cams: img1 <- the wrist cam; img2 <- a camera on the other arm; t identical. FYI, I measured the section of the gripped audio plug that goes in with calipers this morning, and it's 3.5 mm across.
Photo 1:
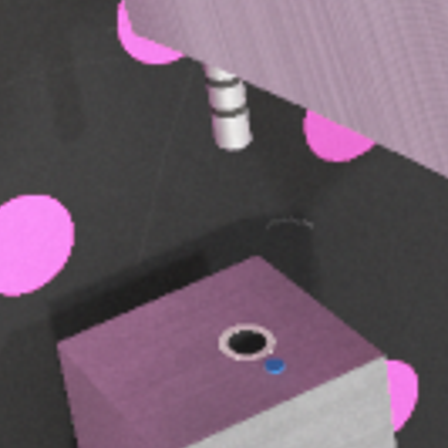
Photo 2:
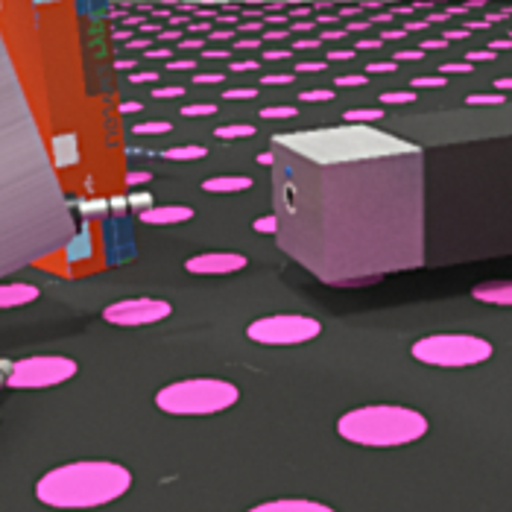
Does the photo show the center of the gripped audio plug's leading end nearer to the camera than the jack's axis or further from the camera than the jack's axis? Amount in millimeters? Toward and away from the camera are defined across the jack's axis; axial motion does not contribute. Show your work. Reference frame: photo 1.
Photo 1: tip at (233, 143), jack at (246, 342)
Photo 2: tip at (151, 202), jack at (290, 197)
Let g be the gap along the axis, d the offset away from photo 1's camera, and s the offset to the right in photo 1
s ≈ 1.7 mm
In photo 1 it looks 19.7 mm out along the axis: 0.77 g + 0.64 d = 19.7
In photo 2 it looks -2.9 mm across the axis (down is positive): 0.7 d - 0.71 s = -2.9
Solving: g = 27.6 mm, d = -2.4 mm
So: nearer, 2.4 mm
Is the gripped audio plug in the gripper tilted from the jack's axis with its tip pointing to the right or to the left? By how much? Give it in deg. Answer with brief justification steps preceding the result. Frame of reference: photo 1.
Tip at (233, 143)
10 mm back along its center line: (221, 60)
If it were straight, that would be at (221, 60)
The difference has a component of 0.0 px to the left
At about 10.41 px/mm, that's 0.0 / 10.41 = 0.0 mm
Its back end leans asin(0.0 / 10) = 0° that way
So: 0 degrees
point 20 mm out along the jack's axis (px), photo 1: (224, 193)
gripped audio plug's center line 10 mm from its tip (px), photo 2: (98, 209)
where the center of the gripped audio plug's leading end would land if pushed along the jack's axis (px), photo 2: (289, 182)
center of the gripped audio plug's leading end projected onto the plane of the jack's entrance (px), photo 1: (265, 356)
